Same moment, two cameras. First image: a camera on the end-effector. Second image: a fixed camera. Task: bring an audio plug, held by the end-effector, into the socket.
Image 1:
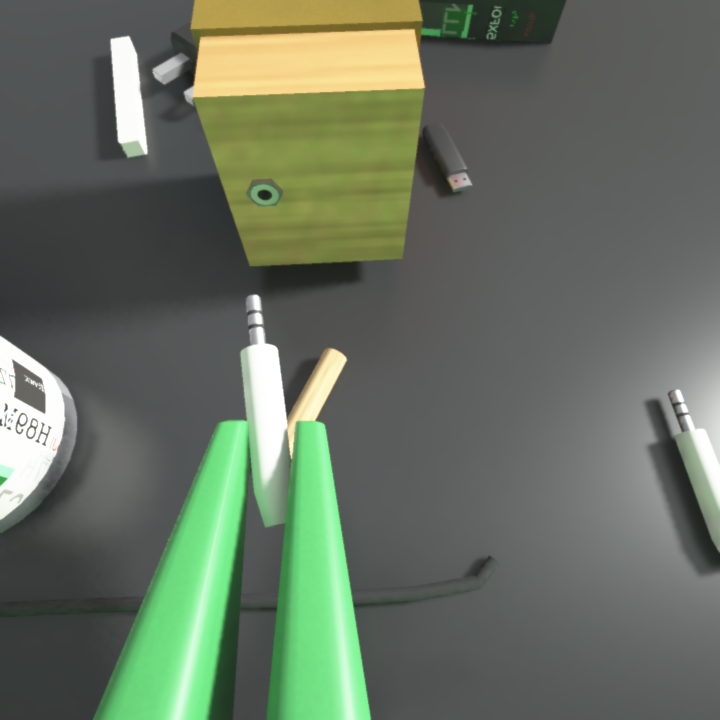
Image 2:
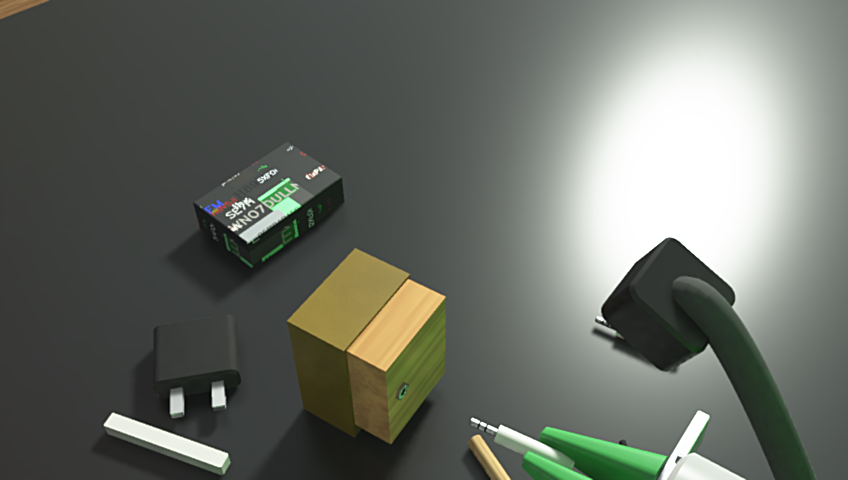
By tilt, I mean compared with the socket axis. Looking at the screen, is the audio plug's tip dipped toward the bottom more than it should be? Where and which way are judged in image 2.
Yes
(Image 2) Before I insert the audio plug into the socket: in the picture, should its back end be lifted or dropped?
Dropped
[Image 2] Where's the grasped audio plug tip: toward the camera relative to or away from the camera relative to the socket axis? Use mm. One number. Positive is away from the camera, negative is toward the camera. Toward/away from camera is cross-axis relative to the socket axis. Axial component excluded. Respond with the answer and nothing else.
-6
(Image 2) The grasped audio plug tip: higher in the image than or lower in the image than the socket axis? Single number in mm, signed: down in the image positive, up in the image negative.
-3
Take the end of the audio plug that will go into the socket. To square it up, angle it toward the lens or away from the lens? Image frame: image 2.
Away from the lens
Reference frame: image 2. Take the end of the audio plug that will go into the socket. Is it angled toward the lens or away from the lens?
Toward the lens
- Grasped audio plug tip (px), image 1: [252, 297]
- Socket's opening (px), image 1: [264, 194]
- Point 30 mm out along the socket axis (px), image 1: [261, 283]
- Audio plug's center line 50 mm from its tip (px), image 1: [277, 518]
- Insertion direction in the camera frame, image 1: [-0.06, -0.90, 0.43]
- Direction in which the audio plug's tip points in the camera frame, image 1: [-0.18, -0.92, 0.35]
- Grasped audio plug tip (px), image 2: [470, 421]
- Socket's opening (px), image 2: [403, 391]
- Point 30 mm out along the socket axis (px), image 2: [455, 419]
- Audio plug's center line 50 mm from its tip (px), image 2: [570, 466]
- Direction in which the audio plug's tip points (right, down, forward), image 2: [-0.90, -0.36, 0.25]
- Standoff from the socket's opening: 38 mm
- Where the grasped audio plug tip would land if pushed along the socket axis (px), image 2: [402, 384]
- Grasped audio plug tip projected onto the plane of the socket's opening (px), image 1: [257, 176]
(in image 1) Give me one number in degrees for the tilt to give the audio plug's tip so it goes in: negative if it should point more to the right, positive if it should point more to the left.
-8°
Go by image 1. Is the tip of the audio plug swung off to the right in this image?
No.
